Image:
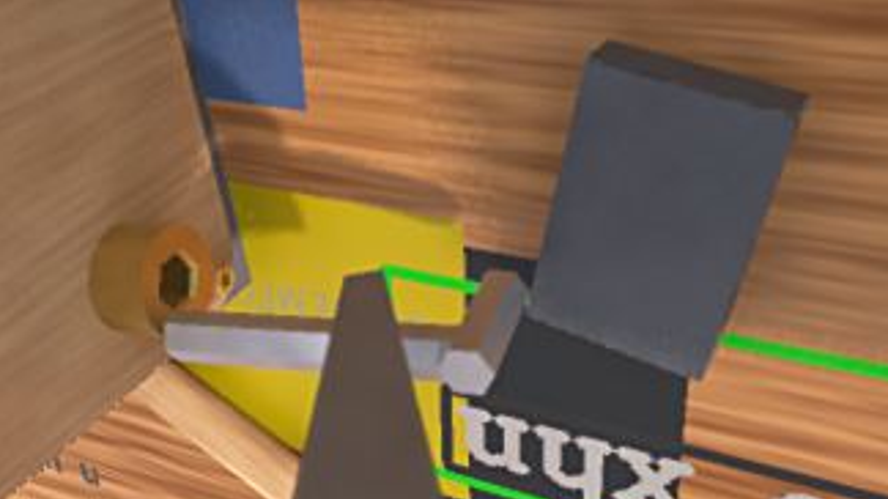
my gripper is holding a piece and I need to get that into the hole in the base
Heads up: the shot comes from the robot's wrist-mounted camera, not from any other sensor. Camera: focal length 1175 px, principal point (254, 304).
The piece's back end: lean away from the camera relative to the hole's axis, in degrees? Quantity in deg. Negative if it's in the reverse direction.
9

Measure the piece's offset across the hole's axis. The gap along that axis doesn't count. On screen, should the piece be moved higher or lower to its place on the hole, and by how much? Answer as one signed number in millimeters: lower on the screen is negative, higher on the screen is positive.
+7 mm

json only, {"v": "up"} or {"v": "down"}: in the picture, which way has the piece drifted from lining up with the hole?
{"v": "down"}

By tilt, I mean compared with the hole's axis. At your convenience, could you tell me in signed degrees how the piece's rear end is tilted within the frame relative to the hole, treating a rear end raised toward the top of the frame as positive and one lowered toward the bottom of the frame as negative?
+2°

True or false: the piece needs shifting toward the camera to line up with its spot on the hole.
False

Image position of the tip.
(174, 334)

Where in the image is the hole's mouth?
(178, 281)

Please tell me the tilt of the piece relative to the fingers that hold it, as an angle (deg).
68°

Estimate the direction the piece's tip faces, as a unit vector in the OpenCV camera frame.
[-0.89, -0.05, 0.45]

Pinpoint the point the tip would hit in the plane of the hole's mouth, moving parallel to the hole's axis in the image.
(164, 333)

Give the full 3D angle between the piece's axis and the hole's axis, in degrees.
9°
